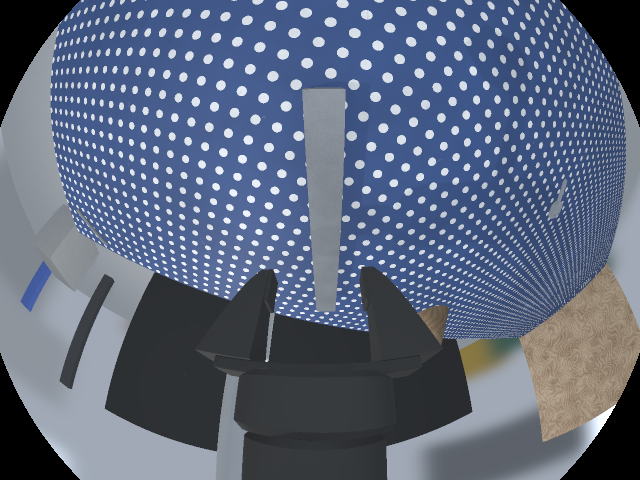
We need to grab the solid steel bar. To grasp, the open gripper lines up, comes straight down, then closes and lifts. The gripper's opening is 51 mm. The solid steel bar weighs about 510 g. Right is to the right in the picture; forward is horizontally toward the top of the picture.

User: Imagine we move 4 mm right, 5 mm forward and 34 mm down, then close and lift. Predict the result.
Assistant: It's held firmly, and lifts cleanly.

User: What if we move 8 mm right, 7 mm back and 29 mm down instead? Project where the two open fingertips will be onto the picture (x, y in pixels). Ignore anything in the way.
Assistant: (294, 250) and (365, 248)

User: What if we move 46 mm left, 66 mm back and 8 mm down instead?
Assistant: (240, 309) and (294, 311)

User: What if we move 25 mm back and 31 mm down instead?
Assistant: (286, 264) and (351, 262)

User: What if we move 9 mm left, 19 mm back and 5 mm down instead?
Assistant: (268, 285) and (341, 284)
